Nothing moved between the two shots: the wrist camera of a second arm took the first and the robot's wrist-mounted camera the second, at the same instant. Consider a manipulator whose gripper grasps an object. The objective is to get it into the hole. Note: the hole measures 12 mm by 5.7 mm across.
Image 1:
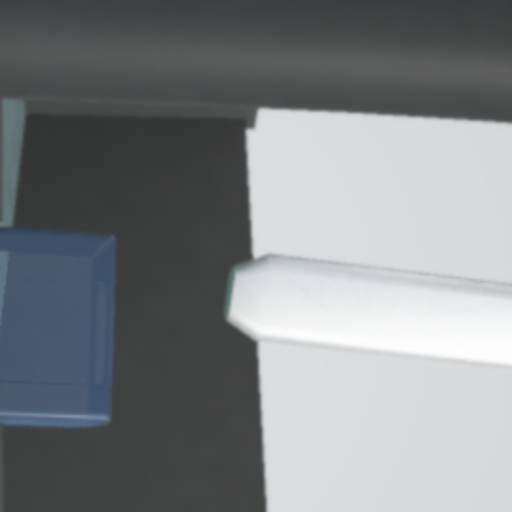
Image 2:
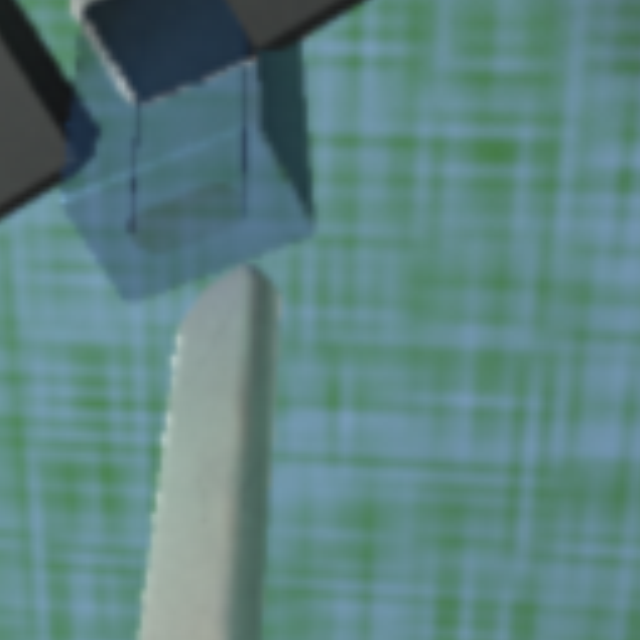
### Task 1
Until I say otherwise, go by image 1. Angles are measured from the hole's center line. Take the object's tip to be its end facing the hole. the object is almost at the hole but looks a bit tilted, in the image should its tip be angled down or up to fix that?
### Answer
its tip should be angled down.
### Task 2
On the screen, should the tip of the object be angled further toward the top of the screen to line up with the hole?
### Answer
No
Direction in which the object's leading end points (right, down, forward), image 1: [-0.98, -0.11, -0.14]
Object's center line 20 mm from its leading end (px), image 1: (388, 312)
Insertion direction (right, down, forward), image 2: [0.05, -0.61, 0.79]
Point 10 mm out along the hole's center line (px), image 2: (186, 286)
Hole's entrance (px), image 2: (187, 219)
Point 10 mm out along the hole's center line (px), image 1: (183, 339)
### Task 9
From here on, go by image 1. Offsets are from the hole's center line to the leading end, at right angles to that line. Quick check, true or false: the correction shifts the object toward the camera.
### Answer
False
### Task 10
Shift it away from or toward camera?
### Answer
Away
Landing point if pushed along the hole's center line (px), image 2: (231, 183)
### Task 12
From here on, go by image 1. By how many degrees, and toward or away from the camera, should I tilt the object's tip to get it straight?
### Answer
3 degrees, toward the camera.
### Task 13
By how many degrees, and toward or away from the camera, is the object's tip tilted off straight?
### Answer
3 degrees, away from the camera.
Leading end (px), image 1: (229, 293)
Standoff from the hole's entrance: 15.0 mm
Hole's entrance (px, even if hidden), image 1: (100, 335)
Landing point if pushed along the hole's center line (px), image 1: (105, 285)
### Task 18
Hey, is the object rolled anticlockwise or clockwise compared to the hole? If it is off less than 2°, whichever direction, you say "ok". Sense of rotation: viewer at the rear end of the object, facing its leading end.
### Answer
Anticlockwise
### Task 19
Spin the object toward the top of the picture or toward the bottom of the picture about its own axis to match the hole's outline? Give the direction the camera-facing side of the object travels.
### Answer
Up
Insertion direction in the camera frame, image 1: [-0.98, -0.06, -0.18]
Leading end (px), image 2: (232, 286)
